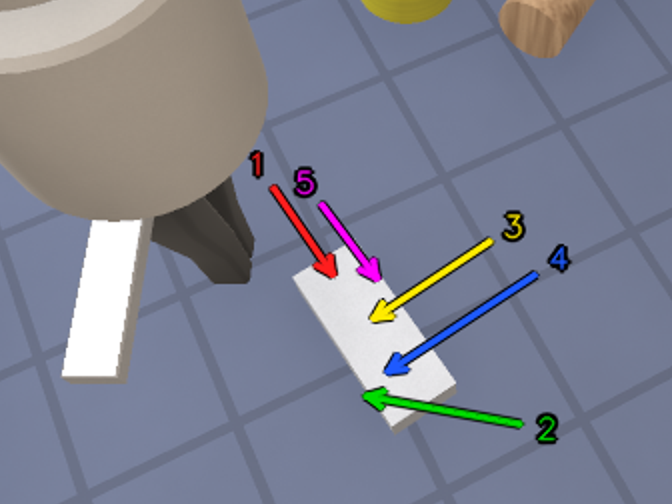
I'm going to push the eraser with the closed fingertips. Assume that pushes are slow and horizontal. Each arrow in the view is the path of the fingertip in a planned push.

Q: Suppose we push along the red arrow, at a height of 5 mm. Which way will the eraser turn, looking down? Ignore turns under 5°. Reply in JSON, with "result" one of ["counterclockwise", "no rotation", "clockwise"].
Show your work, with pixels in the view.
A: The push goes from (273, 188) to (332, 274).
In the view, it goes mostly down.
The center of mass is at (374, 335).
The push's line passes through the center of mass.
Pushing down, through the center of mass, slides it with almost no turn.
Answer: {"result": "no rotation"}
